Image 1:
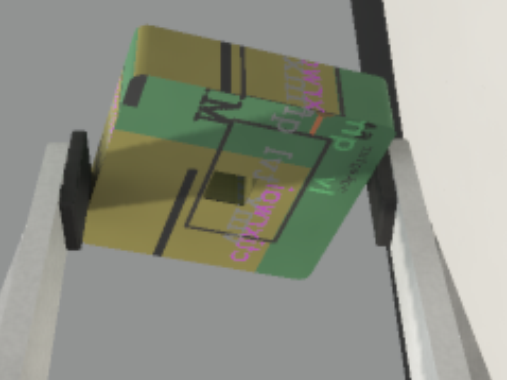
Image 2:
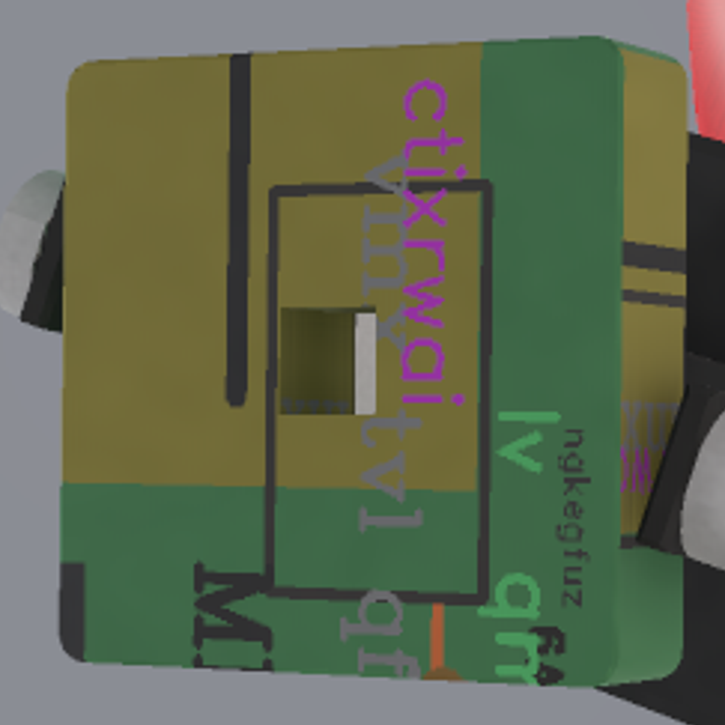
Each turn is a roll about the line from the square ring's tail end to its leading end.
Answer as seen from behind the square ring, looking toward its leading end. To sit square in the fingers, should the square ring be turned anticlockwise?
yes

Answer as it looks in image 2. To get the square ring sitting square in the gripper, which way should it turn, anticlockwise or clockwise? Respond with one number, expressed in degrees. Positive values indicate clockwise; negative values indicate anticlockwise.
17

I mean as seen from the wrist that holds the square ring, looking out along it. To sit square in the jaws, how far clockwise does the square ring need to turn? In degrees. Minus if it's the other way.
-17

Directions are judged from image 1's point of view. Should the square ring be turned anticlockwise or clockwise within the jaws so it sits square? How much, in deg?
17° anticlockwise
